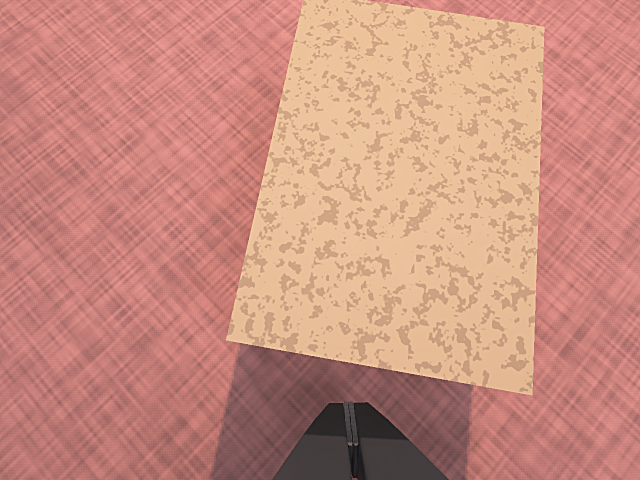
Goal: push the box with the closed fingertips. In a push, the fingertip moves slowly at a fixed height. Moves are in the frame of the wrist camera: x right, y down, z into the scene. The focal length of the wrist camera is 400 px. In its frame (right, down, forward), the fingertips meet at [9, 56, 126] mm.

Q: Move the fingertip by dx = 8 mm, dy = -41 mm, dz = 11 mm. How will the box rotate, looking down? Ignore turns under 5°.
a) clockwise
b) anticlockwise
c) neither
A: c

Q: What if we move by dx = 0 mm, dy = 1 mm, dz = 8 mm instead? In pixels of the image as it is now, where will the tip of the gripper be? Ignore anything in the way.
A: [346, 408]
